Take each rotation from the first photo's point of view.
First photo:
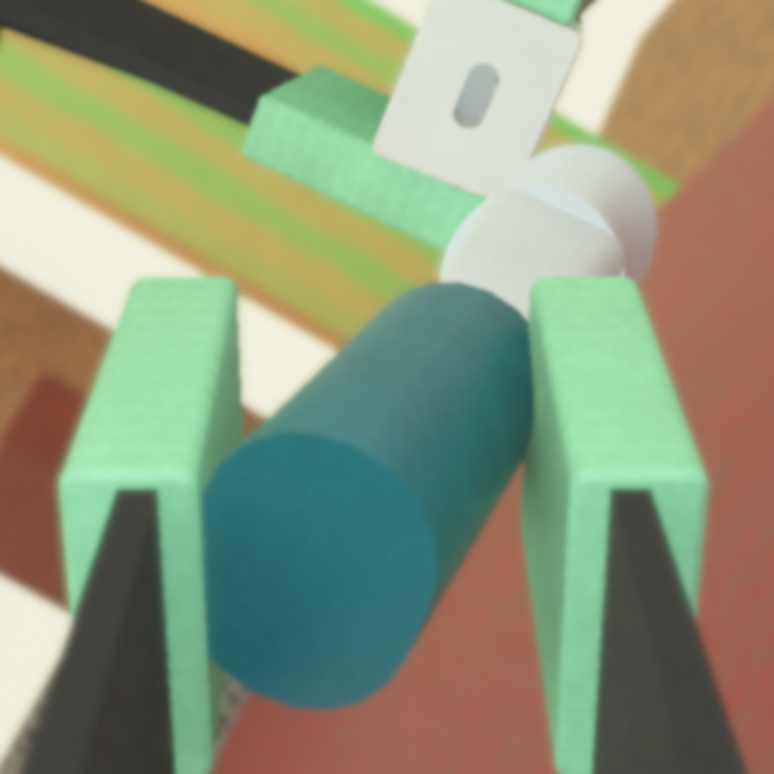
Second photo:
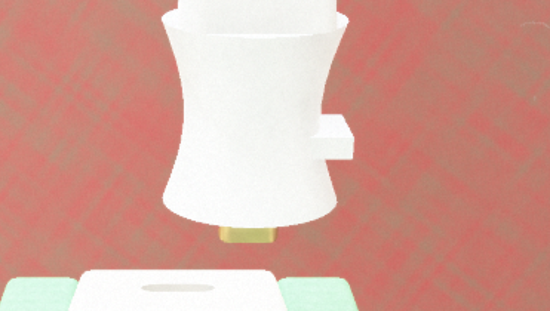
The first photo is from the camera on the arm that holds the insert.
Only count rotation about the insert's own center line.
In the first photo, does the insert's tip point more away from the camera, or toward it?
Away
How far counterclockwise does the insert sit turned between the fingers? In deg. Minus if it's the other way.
-21
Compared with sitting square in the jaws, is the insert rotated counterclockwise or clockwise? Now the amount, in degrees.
Clockwise, 21 degrees
